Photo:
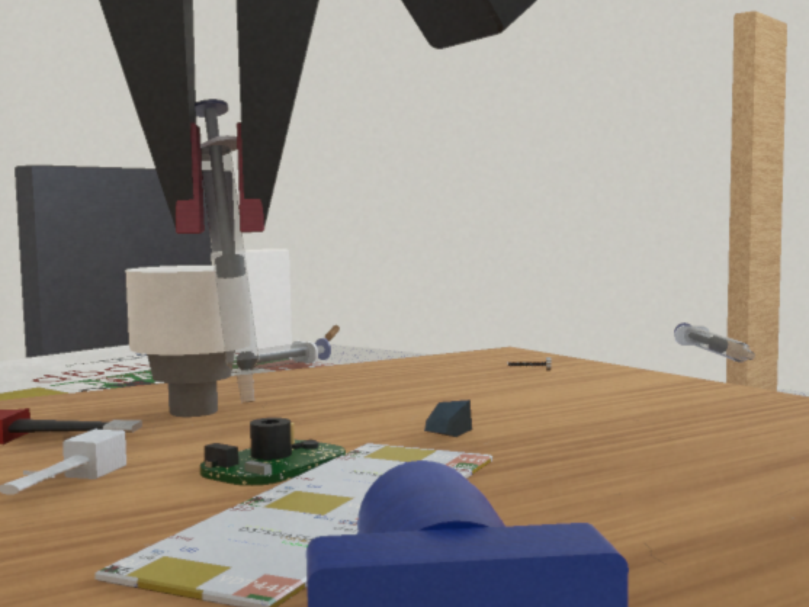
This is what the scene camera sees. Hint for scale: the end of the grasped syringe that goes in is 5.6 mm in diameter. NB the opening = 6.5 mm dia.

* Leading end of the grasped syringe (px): (248, 402)
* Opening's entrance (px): (270, 421)
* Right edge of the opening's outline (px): (279, 421)
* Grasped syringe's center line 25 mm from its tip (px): (238, 329)
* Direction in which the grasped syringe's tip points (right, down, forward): [0.15, 0.98, -0.15]
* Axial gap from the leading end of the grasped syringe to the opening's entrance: 8 mm
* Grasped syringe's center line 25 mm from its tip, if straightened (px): (245, 328)
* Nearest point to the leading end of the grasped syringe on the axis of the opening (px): (269, 398)
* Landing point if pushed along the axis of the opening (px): (248, 425)

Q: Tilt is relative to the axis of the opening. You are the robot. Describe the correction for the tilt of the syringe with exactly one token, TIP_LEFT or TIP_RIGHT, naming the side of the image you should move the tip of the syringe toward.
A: TIP_LEFT

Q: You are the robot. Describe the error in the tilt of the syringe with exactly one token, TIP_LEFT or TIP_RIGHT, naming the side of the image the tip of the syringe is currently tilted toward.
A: TIP_RIGHT

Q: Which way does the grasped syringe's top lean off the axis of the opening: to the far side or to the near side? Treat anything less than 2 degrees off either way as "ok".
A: Far side

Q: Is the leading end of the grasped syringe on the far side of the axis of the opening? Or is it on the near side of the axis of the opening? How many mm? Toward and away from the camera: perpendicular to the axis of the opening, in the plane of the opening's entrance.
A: Hard to tell from this view: probably between 11 mm to the near side and 0 mm. I'd look again from closer, or from another side.
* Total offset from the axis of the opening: 9 mm
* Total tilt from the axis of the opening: 17 degrees
